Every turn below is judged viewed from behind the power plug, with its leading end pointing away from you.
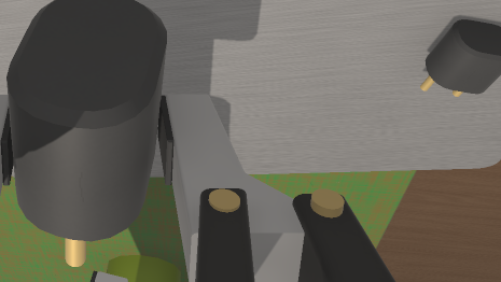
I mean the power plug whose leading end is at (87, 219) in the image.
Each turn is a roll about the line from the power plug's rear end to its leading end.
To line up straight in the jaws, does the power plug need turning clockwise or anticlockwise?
Anticlockwise
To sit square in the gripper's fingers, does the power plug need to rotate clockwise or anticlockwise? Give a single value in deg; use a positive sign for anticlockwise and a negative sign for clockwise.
+14.0
